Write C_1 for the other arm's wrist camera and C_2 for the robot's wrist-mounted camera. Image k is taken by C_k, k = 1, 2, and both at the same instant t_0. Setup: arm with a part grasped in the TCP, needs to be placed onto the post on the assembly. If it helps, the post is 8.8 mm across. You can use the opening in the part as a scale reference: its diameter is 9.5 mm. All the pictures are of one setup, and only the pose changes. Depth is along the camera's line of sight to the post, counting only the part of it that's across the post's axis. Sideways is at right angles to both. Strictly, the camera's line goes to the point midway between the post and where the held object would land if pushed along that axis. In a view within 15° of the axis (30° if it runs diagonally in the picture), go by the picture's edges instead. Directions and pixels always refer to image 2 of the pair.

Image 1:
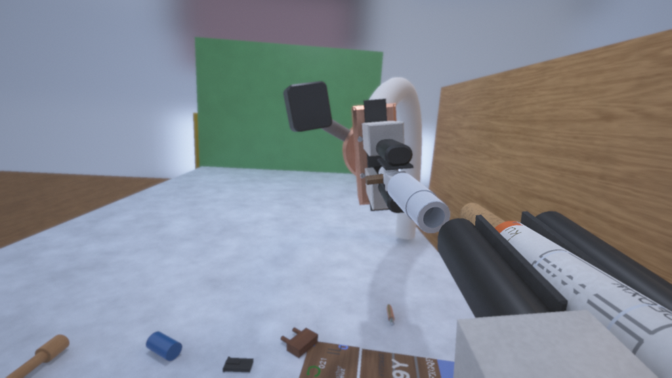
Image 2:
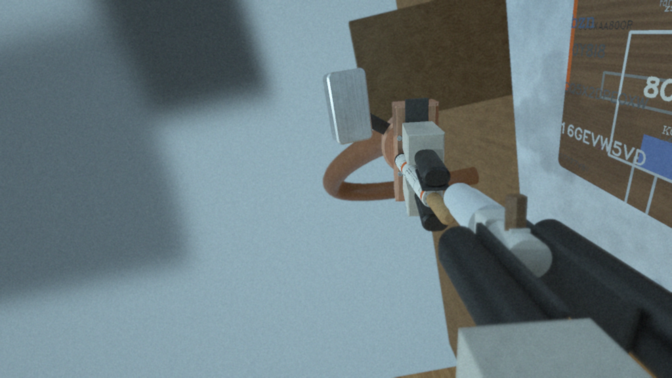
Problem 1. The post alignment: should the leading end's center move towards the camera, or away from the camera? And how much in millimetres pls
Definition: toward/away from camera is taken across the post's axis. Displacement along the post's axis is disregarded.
8.3 mm away
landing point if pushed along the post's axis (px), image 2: (455, 194)

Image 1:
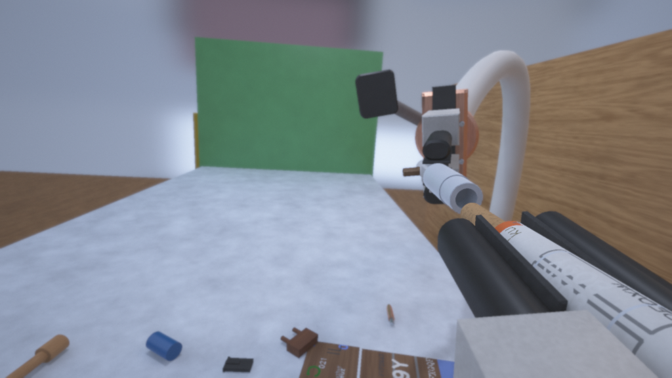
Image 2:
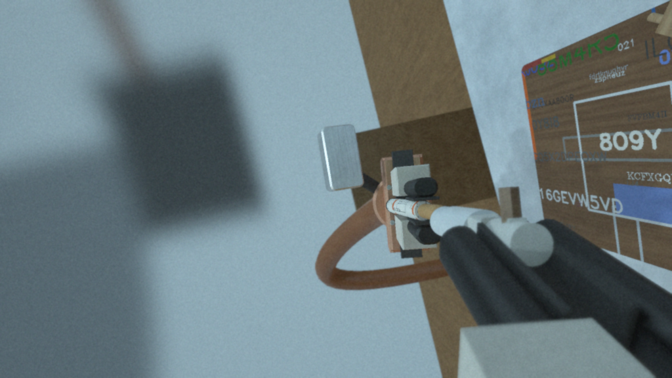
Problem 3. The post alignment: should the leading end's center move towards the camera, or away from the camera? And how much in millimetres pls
1.4 mm away
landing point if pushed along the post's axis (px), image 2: (437, 219)

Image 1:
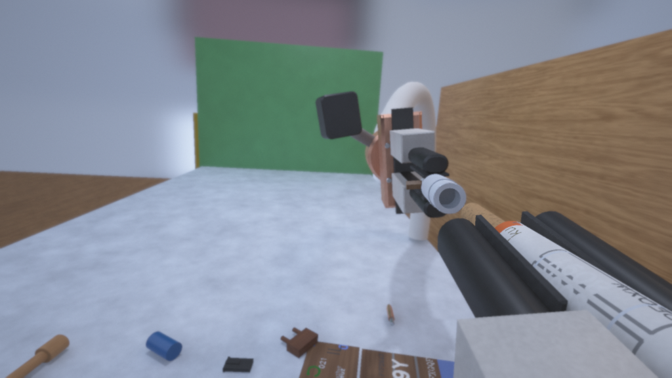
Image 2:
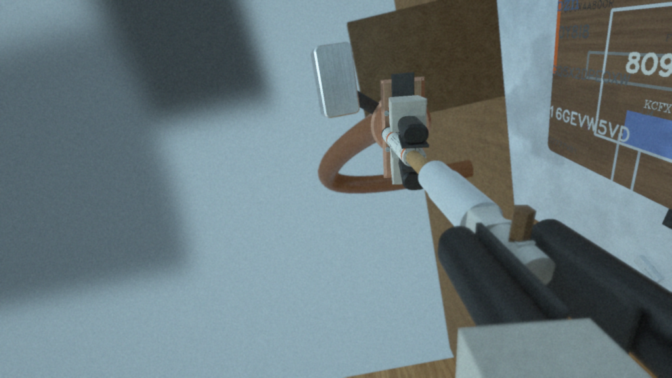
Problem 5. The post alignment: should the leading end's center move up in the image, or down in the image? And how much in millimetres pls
1.8 mm down
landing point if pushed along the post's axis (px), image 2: (423, 165)
